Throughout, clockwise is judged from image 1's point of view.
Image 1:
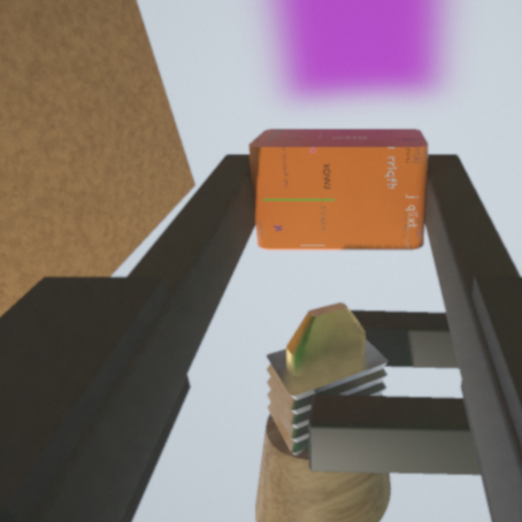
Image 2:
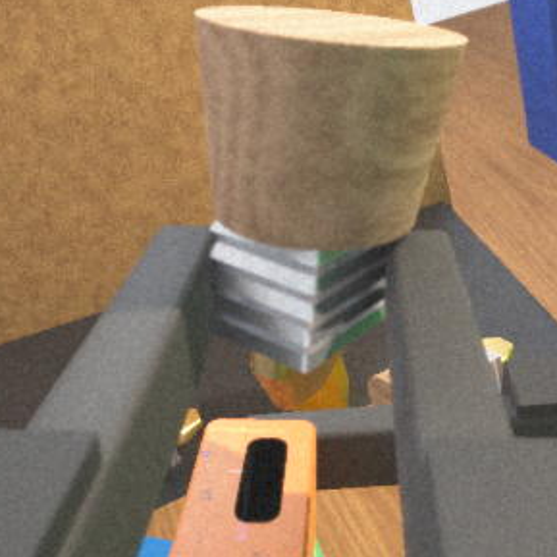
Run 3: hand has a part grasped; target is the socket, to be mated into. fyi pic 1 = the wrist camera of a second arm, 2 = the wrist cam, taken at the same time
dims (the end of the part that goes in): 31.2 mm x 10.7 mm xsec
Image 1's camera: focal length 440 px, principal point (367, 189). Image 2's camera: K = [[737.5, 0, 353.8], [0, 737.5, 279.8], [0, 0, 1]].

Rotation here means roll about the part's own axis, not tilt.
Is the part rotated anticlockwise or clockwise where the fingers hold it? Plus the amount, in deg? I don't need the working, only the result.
anticlockwise, 31.3 deg
